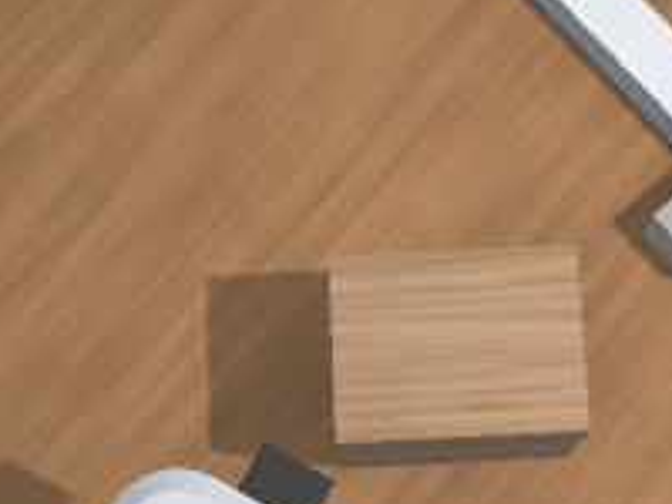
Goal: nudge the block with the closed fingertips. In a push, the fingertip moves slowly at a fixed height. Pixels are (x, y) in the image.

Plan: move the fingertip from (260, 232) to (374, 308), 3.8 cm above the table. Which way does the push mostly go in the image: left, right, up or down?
right

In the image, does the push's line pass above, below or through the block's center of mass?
Through it

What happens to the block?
It slides along with almost no turn.
